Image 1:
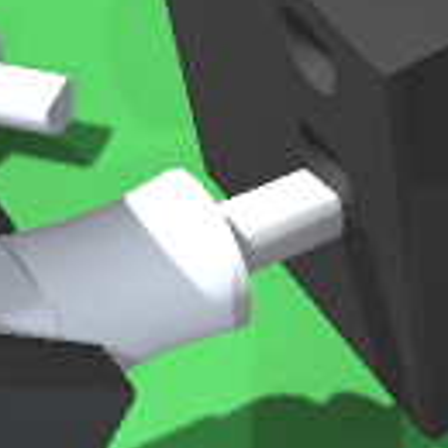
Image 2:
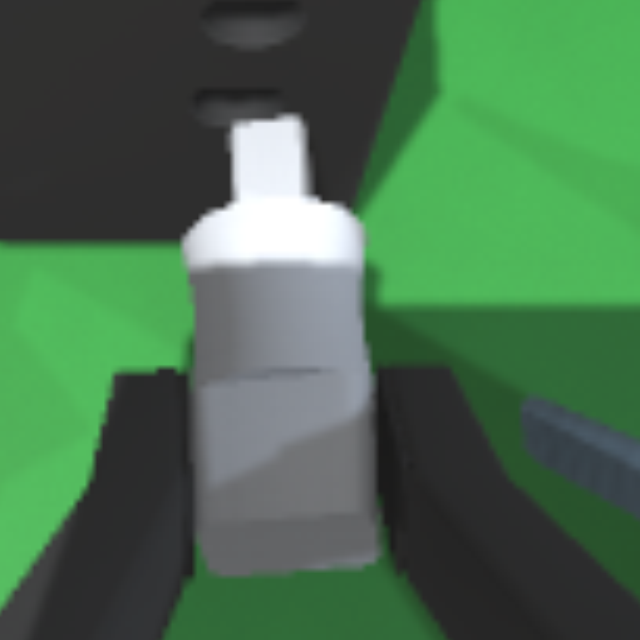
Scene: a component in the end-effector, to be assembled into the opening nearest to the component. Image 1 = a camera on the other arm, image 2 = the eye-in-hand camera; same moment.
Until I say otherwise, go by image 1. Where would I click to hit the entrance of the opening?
[324, 161]
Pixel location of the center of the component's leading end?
[324, 200]
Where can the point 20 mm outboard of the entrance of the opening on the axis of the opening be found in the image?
[162, 245]
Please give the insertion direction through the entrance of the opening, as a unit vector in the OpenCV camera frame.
[0.82, -0.46, 0.35]
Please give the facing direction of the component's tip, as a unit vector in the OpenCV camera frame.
[0.82, -0.37, 0.44]
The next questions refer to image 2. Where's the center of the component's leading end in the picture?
[268, 132]
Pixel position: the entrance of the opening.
[237, 104]
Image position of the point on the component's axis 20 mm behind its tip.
[276, 292]
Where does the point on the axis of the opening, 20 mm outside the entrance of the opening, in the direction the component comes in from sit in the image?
[242, 276]
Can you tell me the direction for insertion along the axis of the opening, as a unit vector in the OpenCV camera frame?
[-0.01, -0.95, 0.32]
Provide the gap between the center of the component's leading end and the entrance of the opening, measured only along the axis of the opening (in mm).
2
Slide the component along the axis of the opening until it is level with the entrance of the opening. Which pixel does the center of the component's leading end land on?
[268, 113]
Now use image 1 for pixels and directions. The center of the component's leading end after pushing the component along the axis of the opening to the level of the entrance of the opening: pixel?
[342, 190]
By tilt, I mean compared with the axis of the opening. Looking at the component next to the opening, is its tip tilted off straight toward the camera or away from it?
Its tip is tilted off away from the camera.
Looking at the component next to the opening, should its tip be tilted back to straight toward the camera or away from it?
Its tip should be tilted back toward the camera.
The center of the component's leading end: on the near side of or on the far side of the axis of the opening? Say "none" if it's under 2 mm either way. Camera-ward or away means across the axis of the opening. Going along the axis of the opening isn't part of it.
none
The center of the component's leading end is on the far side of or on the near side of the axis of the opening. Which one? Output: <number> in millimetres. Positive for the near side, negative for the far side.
1
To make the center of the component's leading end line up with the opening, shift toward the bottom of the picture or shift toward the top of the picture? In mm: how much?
4 mm up
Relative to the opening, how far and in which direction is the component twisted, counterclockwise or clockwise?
It's twisted 13° counterclockwise.
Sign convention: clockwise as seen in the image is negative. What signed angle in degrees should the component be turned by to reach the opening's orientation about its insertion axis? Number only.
-13
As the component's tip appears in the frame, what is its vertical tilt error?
Tip tilted down
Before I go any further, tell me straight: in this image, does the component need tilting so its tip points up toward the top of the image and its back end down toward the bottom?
Yes
